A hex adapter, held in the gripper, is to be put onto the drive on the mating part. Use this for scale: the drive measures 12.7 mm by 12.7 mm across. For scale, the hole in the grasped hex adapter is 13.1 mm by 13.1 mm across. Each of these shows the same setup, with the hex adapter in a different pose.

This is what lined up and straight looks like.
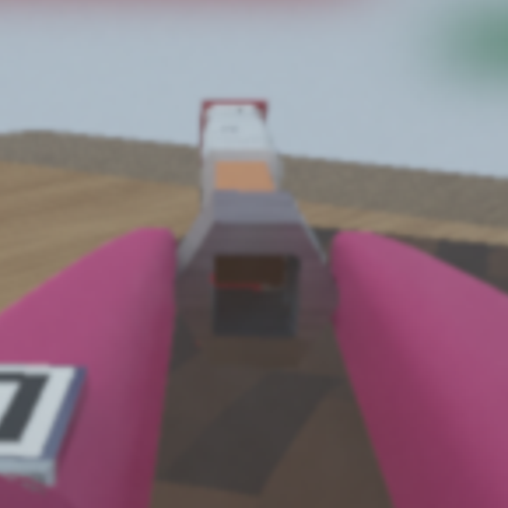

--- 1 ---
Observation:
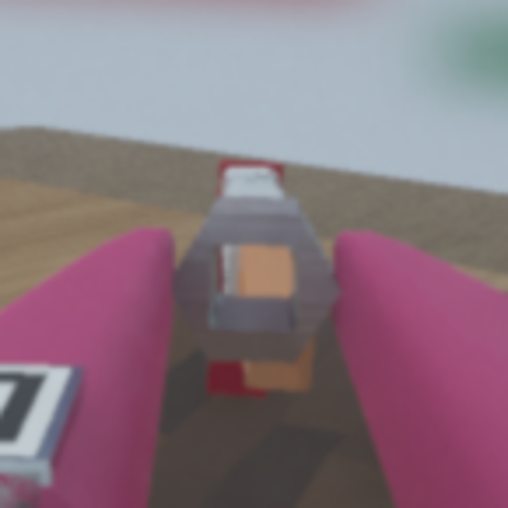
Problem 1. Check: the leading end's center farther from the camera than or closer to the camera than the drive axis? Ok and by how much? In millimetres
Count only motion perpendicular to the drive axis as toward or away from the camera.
closer, 23.3 mm
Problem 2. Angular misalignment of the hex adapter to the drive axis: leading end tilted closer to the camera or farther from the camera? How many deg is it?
farther, 6°
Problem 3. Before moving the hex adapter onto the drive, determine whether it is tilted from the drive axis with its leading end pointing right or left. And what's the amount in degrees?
right, 2°
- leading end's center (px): (256, 260)
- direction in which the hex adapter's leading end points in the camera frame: [0.12, -0.14, 0.98]

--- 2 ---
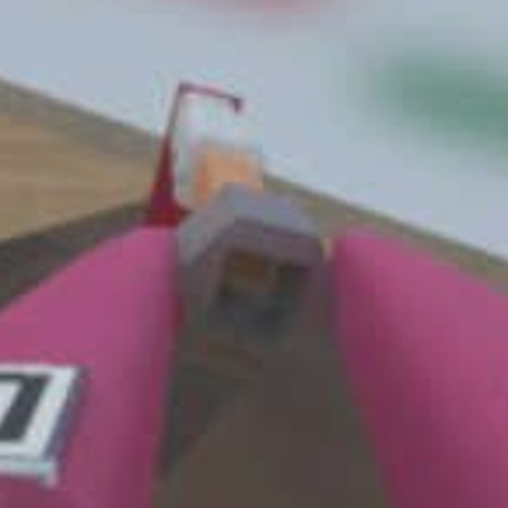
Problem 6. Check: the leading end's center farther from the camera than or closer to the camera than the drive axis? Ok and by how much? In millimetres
0.0 mm
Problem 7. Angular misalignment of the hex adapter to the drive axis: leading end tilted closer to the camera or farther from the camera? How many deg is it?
0°
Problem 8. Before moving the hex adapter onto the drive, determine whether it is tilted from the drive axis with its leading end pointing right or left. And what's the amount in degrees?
0°
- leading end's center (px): (243, 251)
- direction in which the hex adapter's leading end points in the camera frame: [0.01, -0.24, 0.97]
